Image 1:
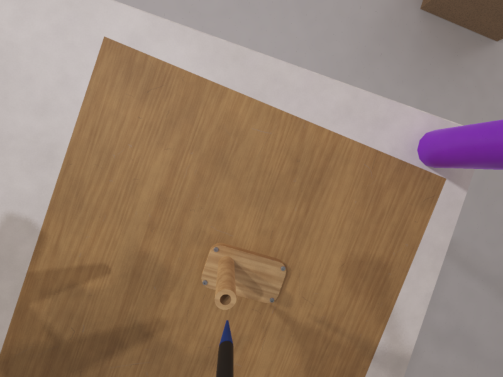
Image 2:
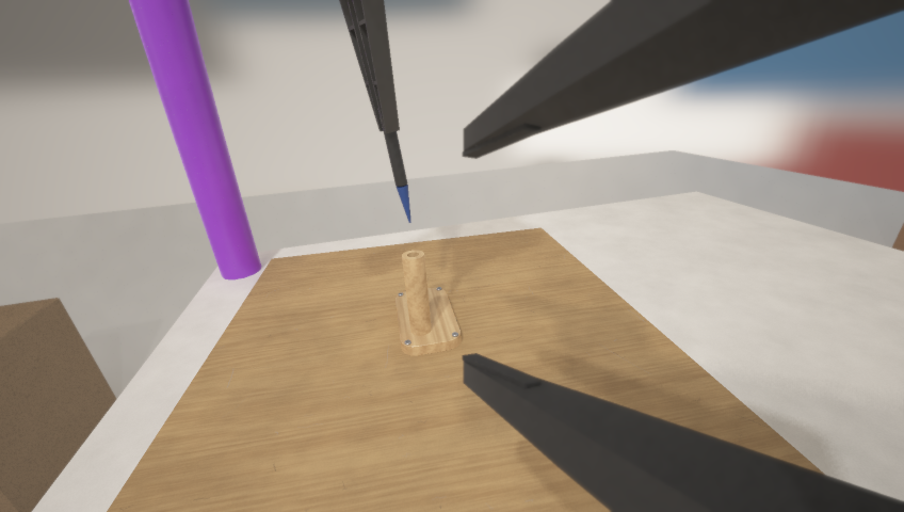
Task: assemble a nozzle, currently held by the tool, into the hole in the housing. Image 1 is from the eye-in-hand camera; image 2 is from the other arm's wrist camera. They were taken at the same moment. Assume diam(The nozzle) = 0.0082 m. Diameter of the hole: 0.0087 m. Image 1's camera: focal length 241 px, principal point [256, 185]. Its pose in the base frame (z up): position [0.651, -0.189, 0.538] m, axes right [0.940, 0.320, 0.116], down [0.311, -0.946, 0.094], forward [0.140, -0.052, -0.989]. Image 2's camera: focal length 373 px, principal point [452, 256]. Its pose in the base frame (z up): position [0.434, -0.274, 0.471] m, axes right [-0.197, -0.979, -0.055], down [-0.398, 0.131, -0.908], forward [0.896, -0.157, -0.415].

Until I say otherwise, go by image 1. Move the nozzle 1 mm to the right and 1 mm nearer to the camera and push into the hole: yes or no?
No. That move goes the wrong way. Tilt the nozzle's back end 7° further from the camera, pivoting on its tip. Move the nozzle 1 mm to the left and 1 mm nearer to the camera. Then guide it straight in.
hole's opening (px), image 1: [225, 299]
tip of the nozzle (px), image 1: [227, 321]
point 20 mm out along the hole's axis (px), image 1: [225, 316]
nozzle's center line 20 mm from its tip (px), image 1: [226, 339]
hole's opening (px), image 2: [413, 254]
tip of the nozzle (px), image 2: [410, 222]
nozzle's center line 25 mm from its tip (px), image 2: [402, 188]
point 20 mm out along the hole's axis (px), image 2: [410, 228]
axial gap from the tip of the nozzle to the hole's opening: 24 mm
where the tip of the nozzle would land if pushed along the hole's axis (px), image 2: [413, 253]
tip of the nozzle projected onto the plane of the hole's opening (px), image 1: [227, 300]
